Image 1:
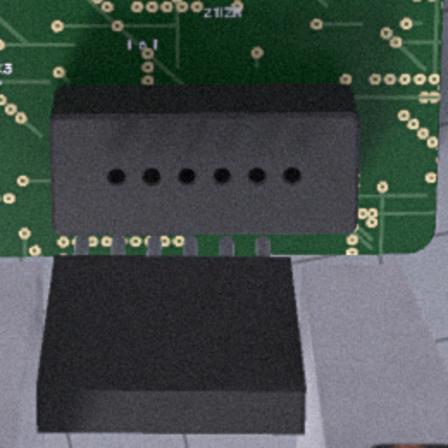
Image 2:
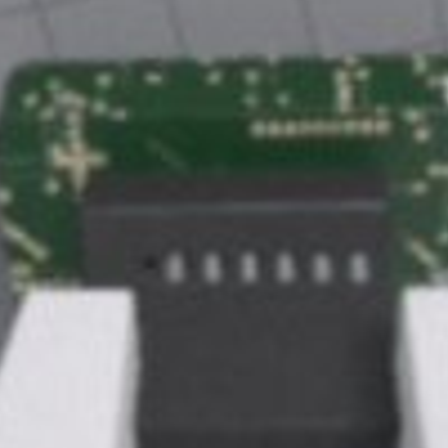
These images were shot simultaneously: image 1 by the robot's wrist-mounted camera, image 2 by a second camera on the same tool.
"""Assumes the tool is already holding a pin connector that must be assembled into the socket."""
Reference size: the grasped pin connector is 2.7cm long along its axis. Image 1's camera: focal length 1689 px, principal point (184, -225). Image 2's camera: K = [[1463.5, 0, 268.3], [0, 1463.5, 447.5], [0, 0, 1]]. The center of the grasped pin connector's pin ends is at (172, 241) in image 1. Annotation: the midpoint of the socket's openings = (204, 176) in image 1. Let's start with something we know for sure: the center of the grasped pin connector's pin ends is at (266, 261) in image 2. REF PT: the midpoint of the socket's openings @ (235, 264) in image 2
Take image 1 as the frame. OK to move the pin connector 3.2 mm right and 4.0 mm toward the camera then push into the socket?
Yes. It's already straight, so go ahead.
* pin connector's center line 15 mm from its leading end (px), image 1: (171, 328)
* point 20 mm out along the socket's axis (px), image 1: (208, 284)
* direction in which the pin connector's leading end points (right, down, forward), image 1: [0.00, -0.24, 0.97]
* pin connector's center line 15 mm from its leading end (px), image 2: (267, 356)
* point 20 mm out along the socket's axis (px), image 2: (232, 387)
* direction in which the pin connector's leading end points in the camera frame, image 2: [0.00, -0.65, 0.76]
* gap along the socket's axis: 5.7 mm
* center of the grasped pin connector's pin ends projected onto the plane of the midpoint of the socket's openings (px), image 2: (266, 229)
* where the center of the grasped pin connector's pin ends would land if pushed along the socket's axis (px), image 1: (172, 212)
